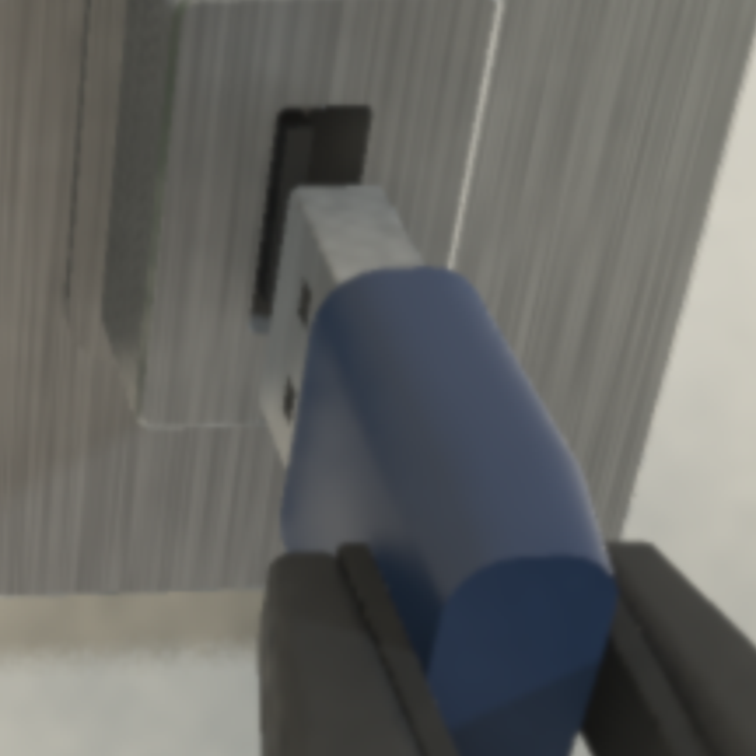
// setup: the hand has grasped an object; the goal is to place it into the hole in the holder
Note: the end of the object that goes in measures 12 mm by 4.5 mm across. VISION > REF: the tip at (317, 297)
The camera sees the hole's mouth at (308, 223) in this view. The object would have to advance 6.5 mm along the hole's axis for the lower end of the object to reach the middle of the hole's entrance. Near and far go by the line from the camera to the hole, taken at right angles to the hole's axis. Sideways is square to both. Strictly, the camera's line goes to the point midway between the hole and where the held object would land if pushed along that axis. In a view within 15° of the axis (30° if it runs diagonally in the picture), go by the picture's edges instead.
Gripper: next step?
Tilt the object's tail end 2.1 degrees closer to the camera, pivoting on its tip. Move the object 1.4 mm right and 0.5 mm closer to the camera. Then guide it straight in.

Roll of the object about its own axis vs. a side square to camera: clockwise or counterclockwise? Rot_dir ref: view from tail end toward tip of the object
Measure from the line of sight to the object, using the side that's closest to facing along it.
Clockwise

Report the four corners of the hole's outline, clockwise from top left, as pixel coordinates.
(277, 107), (374, 104), (338, 331), (247, 334)

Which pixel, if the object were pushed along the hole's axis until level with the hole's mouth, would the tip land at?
(289, 245)

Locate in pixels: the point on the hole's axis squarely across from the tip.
(337, 274)

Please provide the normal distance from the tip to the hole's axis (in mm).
1.5
